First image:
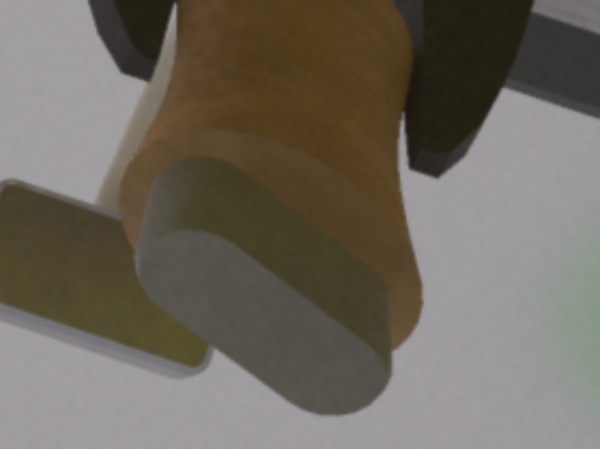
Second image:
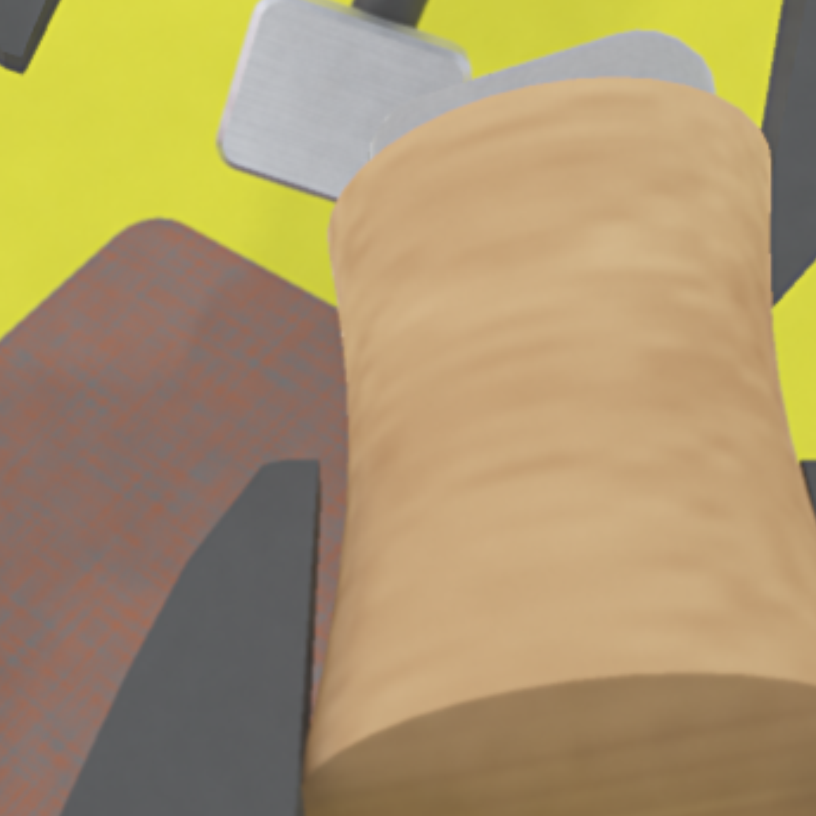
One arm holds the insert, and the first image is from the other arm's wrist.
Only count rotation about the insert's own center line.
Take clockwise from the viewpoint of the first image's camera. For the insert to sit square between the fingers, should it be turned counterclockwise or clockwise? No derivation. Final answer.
Counterclockwise

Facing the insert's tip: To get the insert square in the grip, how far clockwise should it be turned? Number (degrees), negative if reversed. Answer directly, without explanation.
-22.1

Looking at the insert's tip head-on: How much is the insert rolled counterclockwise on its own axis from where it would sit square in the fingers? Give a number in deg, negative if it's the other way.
-22.1
